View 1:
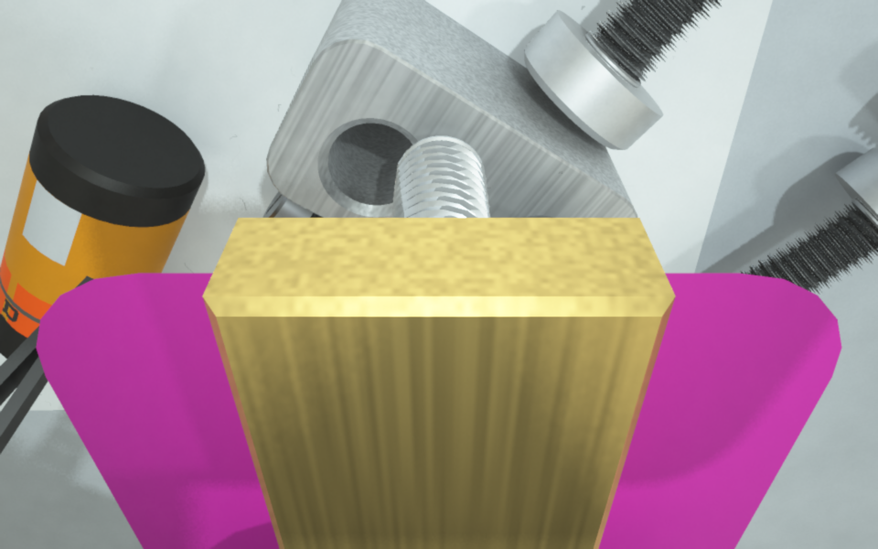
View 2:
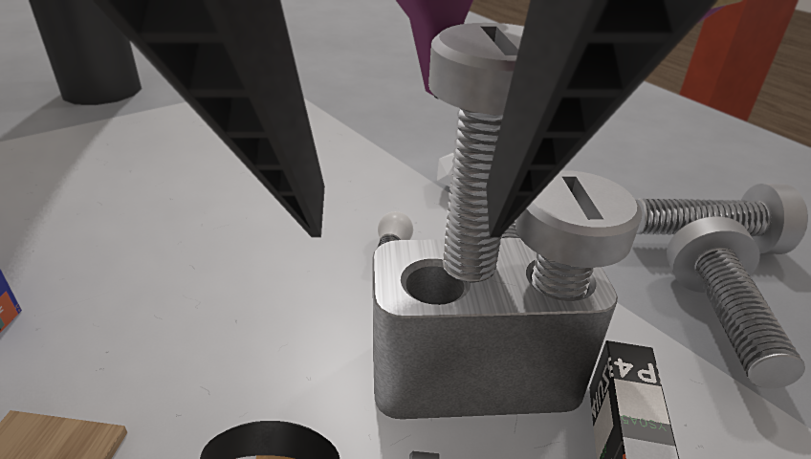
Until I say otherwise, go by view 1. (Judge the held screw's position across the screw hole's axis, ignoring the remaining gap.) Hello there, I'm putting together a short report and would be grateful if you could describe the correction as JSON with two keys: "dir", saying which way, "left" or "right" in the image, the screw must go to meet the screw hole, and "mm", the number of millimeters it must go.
{"dir": "left", "mm": 15.0}
